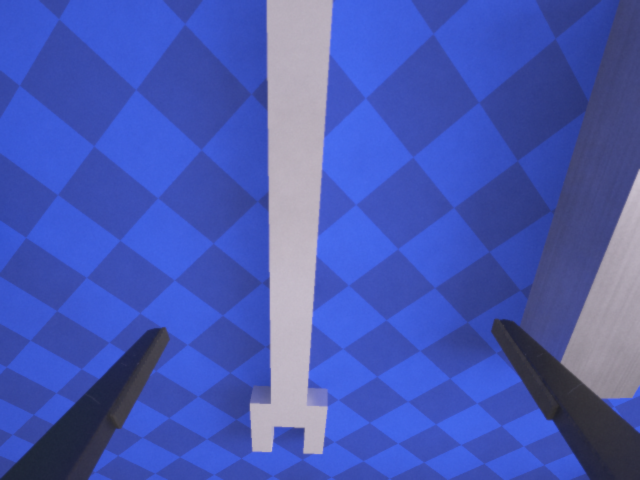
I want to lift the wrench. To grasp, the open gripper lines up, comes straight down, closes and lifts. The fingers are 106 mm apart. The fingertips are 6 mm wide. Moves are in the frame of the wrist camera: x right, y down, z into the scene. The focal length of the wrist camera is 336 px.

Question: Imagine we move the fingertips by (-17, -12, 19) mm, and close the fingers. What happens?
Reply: It's held firmly, and lifts cleanly.

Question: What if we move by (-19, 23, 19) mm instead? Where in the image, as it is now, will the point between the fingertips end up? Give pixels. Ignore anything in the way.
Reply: (277, 374)

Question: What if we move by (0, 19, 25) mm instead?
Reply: (327, 360)

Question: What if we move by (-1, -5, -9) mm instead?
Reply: (327, 320)
